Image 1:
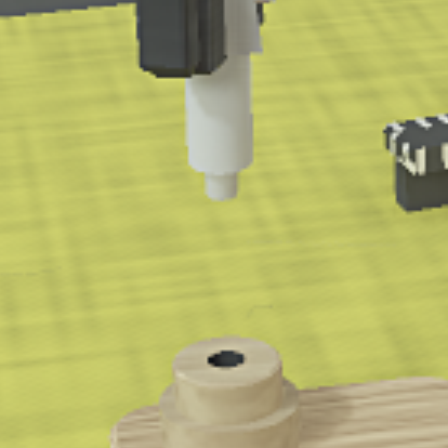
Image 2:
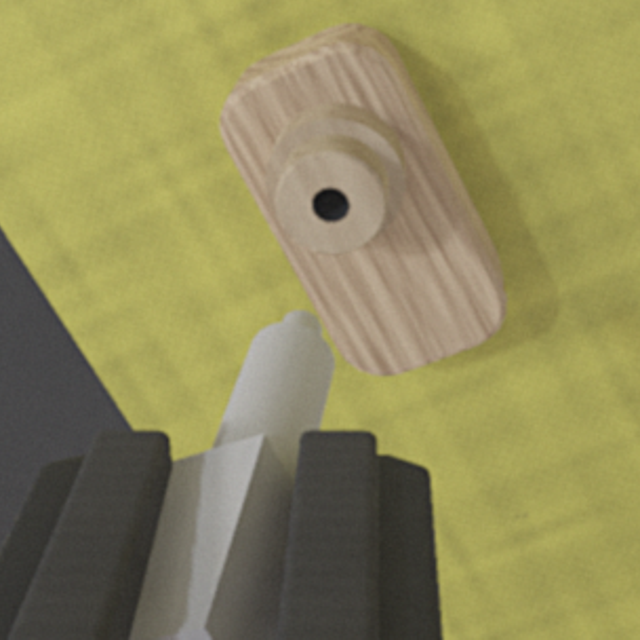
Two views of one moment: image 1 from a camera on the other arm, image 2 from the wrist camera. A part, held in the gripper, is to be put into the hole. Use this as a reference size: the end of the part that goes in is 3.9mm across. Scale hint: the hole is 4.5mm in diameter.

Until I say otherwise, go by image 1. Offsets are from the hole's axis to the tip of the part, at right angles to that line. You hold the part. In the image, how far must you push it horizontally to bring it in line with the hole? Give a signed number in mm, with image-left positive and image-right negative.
+0.8 mm
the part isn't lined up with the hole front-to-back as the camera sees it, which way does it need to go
back, away from the camera
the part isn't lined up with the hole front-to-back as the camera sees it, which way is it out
forward, toward the camera
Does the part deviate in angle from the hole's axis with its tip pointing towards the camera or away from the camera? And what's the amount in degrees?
away, 6°
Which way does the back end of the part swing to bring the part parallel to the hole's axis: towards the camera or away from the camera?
away
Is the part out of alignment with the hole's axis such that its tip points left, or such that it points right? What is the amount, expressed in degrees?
left, 1°
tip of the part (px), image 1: (222,193)
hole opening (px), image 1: (226,359)
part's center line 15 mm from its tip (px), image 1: (217,80)
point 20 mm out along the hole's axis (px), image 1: (216,211)
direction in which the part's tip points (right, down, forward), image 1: [0.07, 0.90, 0.42]
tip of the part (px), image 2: (302,326)
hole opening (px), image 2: (330,205)
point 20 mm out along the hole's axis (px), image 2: (312,300)
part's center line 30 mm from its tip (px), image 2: (207,628)
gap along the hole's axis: 22.7 mm
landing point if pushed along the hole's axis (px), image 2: (325,213)
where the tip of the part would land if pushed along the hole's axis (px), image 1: (233,362)
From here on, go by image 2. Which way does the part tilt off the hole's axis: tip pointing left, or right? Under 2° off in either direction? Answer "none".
right
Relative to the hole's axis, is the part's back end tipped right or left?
left
